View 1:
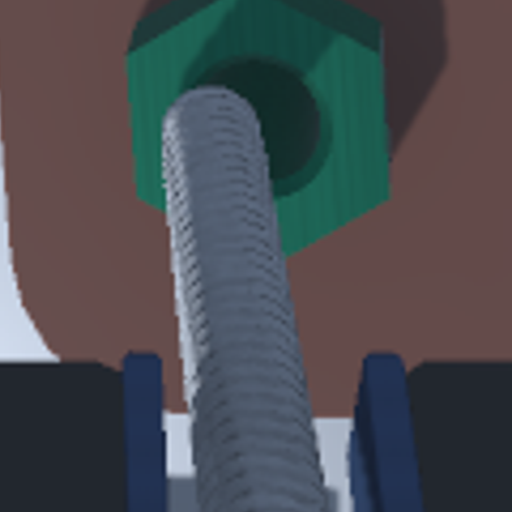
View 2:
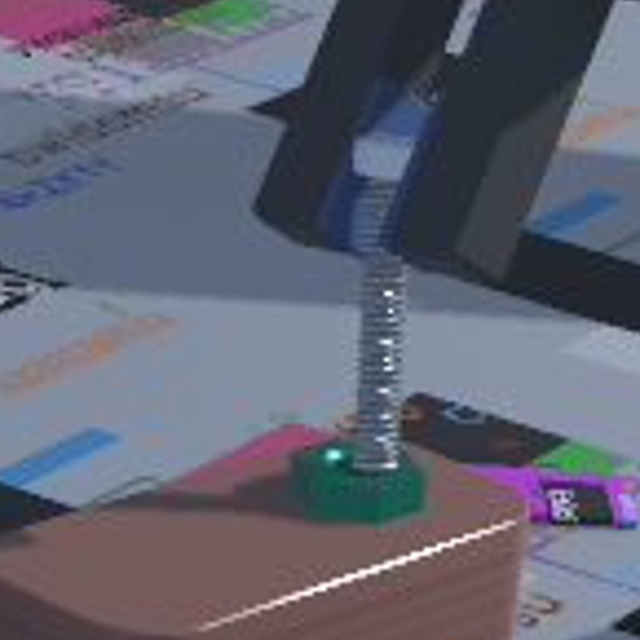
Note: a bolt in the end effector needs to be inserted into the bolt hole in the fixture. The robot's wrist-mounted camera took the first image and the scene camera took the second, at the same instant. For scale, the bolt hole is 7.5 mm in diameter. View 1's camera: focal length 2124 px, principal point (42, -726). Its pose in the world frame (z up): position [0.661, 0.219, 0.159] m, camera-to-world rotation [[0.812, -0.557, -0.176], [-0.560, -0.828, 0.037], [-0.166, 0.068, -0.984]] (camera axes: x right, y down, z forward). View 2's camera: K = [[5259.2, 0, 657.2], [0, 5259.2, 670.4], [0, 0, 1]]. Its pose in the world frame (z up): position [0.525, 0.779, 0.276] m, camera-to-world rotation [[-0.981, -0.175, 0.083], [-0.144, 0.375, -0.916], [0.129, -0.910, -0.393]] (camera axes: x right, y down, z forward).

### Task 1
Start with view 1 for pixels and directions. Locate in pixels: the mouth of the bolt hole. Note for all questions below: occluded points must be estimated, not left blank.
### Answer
(256, 127)
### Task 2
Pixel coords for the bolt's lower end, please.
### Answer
(210, 129)
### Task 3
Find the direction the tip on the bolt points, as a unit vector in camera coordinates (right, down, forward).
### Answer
[0.00, -0.16, 0.99]
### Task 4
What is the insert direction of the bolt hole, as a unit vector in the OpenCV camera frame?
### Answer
[0.17, -0.07, 0.98]
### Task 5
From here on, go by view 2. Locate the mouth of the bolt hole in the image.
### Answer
(358, 463)
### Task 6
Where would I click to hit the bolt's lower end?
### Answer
(374, 465)
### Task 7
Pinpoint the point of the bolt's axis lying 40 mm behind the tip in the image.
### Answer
(392, 145)
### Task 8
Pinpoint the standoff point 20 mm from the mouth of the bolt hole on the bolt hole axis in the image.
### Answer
(375, 313)
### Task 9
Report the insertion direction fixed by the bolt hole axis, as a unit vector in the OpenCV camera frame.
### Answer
[-0.13, 0.91, 0.39]
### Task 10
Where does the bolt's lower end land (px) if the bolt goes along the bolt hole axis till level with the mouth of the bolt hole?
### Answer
(374, 470)
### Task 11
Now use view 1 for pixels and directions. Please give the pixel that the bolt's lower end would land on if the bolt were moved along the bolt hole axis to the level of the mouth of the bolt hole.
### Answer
(211, 124)
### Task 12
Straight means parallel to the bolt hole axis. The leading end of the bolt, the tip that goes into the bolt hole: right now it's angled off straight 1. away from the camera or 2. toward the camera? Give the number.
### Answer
2
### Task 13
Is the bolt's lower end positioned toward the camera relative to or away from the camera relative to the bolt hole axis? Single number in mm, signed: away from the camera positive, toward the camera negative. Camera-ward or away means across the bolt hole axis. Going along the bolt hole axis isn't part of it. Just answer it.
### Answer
0.5
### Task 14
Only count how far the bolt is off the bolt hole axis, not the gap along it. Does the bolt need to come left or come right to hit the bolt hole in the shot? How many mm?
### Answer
Right, 2.7 mm
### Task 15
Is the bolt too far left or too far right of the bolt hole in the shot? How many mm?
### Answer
Left, 2.7 mm
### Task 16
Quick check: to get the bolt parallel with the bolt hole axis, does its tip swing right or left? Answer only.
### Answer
Right
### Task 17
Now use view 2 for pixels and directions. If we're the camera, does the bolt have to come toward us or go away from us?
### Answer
away from us
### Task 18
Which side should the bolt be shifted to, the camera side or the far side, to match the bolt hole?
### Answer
The far side, 1.8 mm.
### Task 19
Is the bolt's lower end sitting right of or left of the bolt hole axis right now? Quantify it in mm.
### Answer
Right, 2.0 mm
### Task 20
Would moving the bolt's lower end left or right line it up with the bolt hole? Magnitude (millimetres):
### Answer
Left, 2.0 mm
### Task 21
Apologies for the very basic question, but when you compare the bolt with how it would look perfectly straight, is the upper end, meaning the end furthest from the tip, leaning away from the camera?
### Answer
Yes
